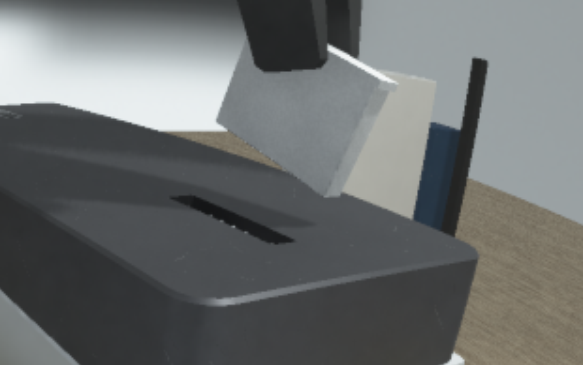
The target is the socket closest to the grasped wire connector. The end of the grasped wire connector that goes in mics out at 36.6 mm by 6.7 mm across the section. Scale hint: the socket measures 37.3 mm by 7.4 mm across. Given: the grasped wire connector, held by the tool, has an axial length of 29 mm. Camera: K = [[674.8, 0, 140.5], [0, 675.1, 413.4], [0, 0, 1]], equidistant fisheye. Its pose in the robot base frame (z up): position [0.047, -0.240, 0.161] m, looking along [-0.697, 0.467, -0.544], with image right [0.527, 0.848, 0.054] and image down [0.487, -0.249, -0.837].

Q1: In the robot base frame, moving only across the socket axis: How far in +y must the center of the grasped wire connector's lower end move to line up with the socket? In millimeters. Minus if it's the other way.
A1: -15.2
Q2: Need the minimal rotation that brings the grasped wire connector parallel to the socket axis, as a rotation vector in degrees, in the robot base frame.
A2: [6, -16, 0]
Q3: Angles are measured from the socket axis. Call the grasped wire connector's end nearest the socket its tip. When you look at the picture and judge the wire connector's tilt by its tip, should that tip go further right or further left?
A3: The tip should go further right.
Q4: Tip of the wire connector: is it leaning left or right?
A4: Left.
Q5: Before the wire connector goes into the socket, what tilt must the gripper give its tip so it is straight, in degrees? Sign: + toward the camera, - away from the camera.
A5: +8.4°
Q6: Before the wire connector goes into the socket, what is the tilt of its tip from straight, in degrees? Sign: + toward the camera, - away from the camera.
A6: -8.4°
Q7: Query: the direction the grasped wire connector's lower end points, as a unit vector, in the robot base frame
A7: [-0.28, -0.09, -0.96]
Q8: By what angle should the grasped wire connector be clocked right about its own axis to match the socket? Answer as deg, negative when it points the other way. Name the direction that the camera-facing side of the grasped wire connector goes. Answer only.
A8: -7.7
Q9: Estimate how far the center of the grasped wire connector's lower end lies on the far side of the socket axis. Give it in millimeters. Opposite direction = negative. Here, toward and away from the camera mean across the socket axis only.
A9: 12.7
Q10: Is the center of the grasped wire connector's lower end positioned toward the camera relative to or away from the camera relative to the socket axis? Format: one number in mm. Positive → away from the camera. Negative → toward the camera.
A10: 12.7
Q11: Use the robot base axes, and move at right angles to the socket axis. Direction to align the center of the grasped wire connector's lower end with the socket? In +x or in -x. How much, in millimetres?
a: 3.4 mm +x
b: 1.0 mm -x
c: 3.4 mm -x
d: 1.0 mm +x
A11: a
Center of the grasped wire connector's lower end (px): [274, 156]
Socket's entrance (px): [228, 217]
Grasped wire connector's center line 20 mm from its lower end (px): [306, 80]
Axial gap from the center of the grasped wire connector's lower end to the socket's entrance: 12.7 mm
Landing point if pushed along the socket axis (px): [268, 208]
